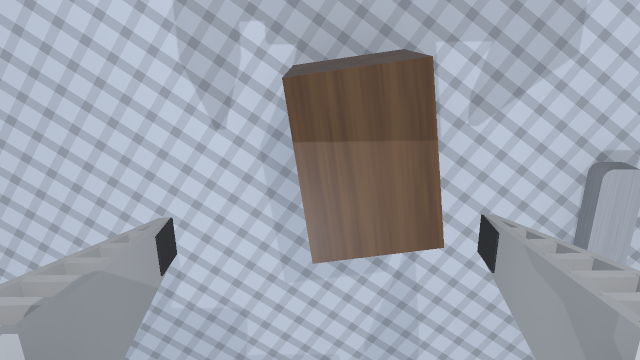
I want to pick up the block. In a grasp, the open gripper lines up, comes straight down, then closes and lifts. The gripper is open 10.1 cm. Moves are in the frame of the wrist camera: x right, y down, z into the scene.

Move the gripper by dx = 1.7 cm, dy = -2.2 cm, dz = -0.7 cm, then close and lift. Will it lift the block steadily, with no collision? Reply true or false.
false
